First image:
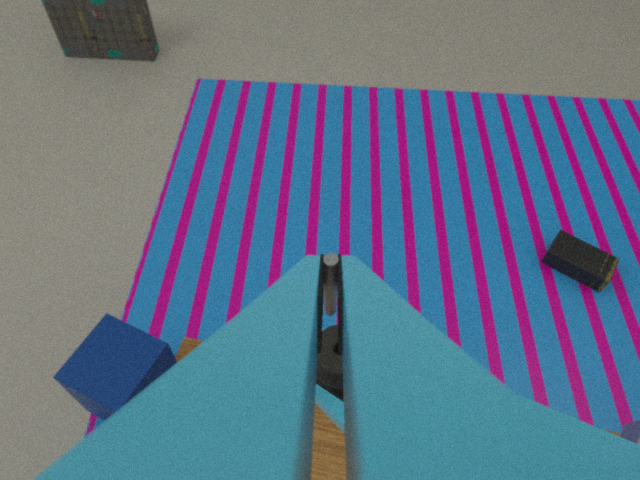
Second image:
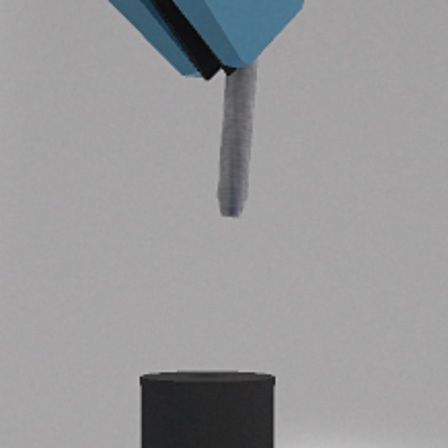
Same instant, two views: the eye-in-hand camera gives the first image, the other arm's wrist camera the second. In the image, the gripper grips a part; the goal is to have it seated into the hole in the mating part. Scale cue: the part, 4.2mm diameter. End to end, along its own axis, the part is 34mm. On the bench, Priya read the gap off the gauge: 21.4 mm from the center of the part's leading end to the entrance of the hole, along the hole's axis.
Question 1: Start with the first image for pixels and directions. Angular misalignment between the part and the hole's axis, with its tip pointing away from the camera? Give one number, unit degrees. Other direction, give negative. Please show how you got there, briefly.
Tip at [330, 312]
30 mm back along its center line: [330, 267]
If it were straight, that would be at [327, 273]
The difference has a component of 6.5 px farther from the camera
At about 3.2 px/mm, that's 6.5 / 3.2 = 2.0 mm
Its back end leans asin(2.0 / 30) = 4° that way, so its tip points closer to the camera
=> -4

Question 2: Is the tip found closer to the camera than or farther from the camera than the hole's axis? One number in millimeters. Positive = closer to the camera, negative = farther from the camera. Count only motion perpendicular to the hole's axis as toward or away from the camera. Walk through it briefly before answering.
The first image: tip at [330, 312], hole at [339, 348]
The second image: tip at [230, 216], hole at [207, 376]
Let g be the gap along the axis, d the offset away from the first image's camera, and s the offset to the right in the first image
s ≈ -2.6 mm
In the first image it looks 11.7 mm out along the axis: 0.3 g + 0.96 d + 0.02 s = 11.7
In the second image it looks 21.7 mm out along the axis: 1.0 g + 0.05 d - 0.06 s = 21.7
Solving: g = 21.3 mm, d = 5.6 mm
=> -5.6

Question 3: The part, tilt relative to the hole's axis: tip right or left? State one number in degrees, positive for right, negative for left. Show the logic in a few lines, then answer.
Tip at [330, 312]
30 mm back along its center line: [330, 267]
If it were straight, that would be at [327, 273]
The difference has a component of 3.2 px right
At about 3.54 px/mm, that's 3.2 / 3.54 = 0.9 mm
Its back end leans asin(0.9 / 30) = 2° that way, so its tip points left
=> -2
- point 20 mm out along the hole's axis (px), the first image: [338, 330]
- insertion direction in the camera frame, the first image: [0.04, 0.49, 0.87]
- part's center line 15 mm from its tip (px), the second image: [239, 101]
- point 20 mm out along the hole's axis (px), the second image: [207, 224]
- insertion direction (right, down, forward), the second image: [0.00, 0.98, 0.19]
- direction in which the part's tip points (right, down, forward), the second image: [-0.07, 0.98, 0.17]
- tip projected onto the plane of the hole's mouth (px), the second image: [229, 373]
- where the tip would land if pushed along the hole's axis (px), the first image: [331, 333]

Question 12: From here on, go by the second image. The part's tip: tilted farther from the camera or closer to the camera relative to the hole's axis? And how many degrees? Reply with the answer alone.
closer, 1°

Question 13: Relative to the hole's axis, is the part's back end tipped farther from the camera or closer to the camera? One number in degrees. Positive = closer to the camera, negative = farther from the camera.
-1
